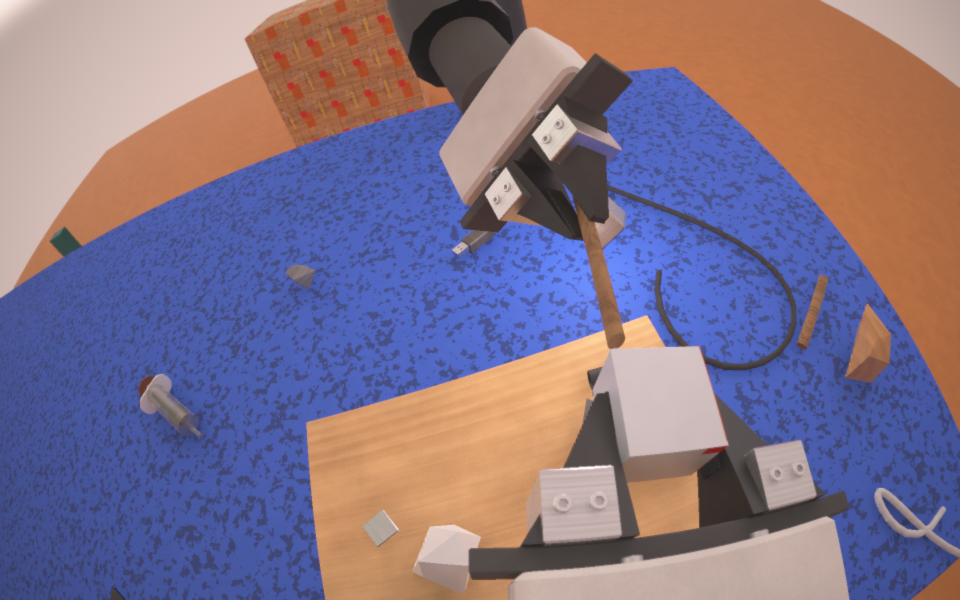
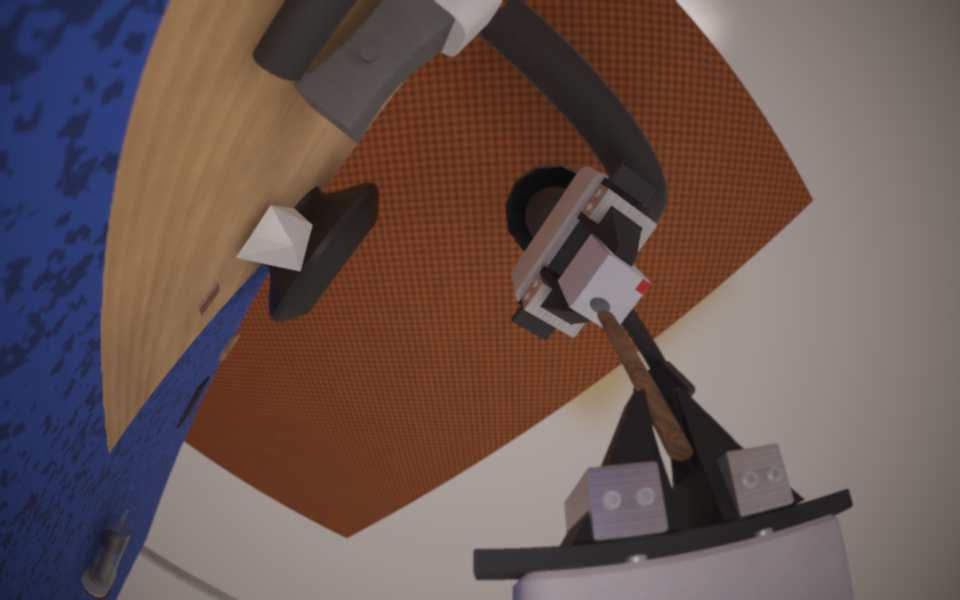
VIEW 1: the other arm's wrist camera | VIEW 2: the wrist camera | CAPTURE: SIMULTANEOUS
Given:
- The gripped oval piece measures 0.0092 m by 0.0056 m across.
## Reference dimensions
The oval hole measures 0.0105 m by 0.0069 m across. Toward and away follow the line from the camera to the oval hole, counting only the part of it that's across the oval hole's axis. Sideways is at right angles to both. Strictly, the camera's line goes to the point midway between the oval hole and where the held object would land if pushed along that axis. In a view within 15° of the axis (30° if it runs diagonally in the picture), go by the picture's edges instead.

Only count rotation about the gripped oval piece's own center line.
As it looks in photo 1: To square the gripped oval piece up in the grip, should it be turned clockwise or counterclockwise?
Clockwise
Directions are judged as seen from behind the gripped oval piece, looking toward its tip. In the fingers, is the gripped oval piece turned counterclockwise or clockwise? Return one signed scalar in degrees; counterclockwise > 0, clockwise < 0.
-31.9
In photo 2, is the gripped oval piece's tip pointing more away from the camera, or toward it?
Away
